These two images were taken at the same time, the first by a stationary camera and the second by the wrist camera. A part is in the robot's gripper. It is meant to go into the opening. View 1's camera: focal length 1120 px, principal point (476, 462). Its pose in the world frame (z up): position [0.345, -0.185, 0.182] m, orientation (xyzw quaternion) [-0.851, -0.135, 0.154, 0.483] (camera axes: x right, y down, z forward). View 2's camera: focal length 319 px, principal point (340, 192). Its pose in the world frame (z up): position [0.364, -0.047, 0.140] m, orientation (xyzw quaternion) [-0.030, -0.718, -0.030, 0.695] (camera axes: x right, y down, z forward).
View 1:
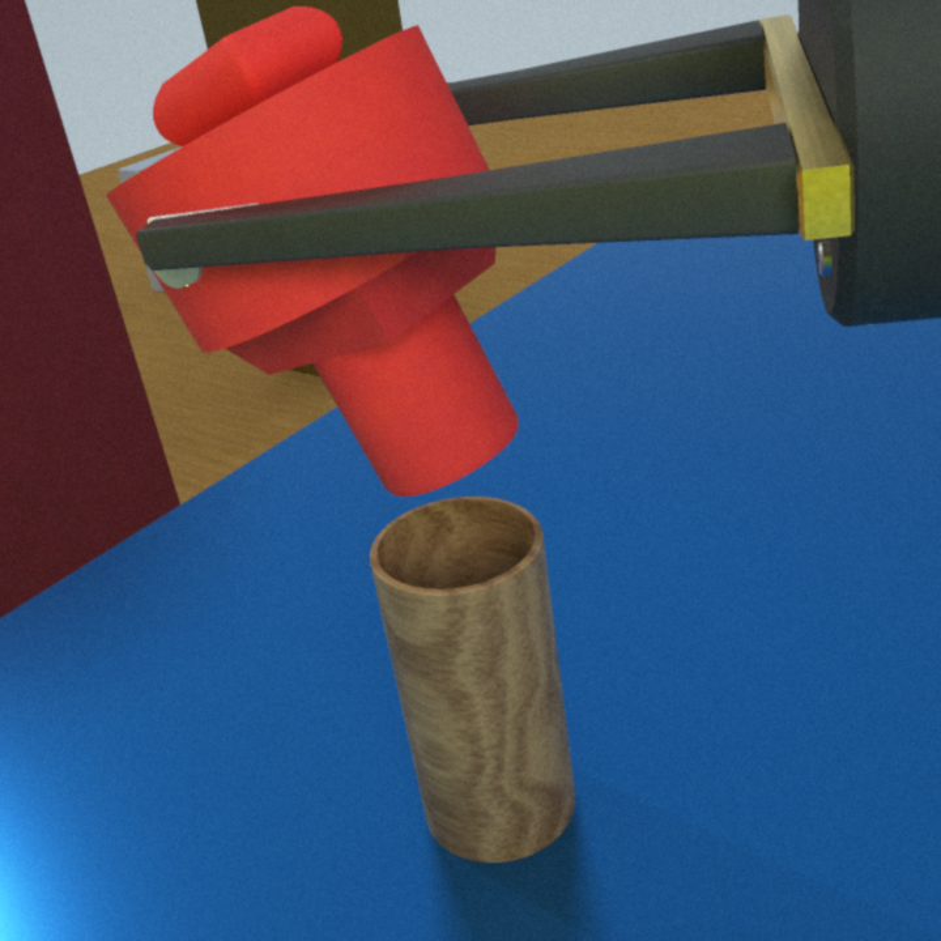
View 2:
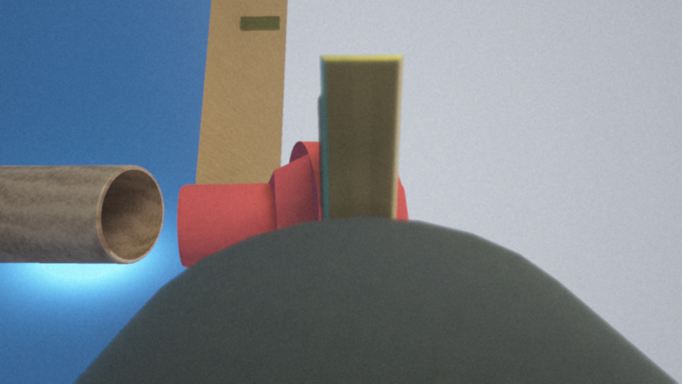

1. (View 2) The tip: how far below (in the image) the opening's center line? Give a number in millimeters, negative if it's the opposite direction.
4

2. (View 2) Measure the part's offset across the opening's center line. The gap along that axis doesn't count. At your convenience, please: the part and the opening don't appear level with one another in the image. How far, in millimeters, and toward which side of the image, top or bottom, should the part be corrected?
Toward the top, 4 mm

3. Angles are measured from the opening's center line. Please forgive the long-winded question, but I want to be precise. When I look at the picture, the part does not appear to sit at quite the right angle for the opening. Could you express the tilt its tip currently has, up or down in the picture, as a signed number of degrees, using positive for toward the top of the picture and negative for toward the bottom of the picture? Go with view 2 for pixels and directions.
-3.5°

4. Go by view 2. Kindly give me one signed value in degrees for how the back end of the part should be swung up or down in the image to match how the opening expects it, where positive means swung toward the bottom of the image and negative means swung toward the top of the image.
+3.5°

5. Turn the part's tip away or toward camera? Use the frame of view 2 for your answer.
away
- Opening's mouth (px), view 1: (455, 541)
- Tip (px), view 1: (453, 456)
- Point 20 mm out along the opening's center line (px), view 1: (439, 448)
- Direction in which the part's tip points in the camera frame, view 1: [0.46, 0.83, 0.31]
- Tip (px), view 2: (183, 226)
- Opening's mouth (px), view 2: (136, 214)
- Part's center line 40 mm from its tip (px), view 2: (301, 219)
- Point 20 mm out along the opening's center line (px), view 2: (194, 214)
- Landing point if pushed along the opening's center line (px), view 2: (135, 225)
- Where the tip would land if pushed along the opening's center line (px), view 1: (466, 530)
